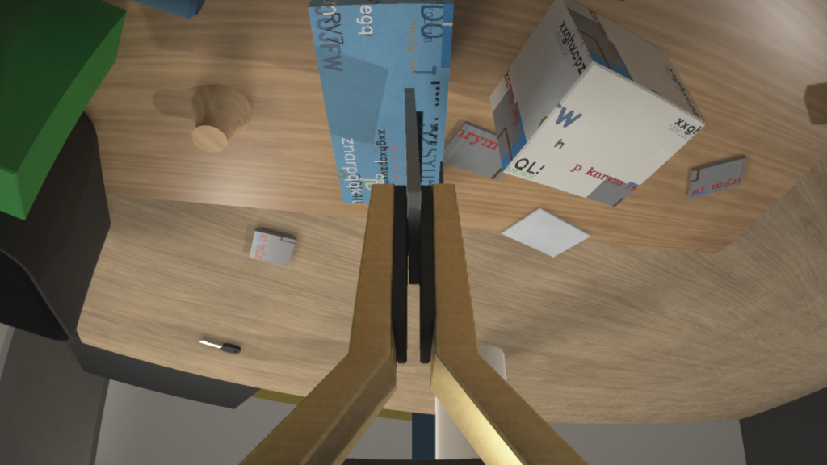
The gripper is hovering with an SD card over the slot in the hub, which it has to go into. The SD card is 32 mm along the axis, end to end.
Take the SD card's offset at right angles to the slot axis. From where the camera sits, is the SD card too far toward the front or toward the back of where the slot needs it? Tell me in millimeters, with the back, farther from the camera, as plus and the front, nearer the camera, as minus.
-11 mm
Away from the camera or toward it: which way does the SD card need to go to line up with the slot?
away
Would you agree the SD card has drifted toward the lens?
Yes
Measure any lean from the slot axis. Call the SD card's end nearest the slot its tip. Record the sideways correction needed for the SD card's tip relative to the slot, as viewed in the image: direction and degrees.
Right, 2°
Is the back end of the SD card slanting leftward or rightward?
It slants rightward.
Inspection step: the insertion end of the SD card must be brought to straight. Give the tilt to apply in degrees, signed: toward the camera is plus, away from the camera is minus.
9°
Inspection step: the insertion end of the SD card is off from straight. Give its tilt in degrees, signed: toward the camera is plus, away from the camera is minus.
-9°
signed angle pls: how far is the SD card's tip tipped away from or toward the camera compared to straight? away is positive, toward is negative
+9°
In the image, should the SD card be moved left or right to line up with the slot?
Right
